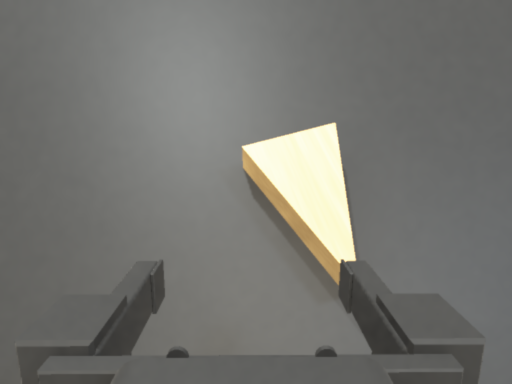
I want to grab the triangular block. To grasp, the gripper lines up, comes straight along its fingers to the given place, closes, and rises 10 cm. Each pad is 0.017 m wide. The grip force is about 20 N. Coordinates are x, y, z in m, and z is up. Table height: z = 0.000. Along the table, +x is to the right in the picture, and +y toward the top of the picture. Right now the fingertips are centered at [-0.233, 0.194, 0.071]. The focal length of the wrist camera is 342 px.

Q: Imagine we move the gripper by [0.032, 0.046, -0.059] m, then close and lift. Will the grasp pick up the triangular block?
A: Yes

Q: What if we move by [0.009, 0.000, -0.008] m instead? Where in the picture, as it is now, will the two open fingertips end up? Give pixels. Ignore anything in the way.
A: [189, 282] and [356, 281]
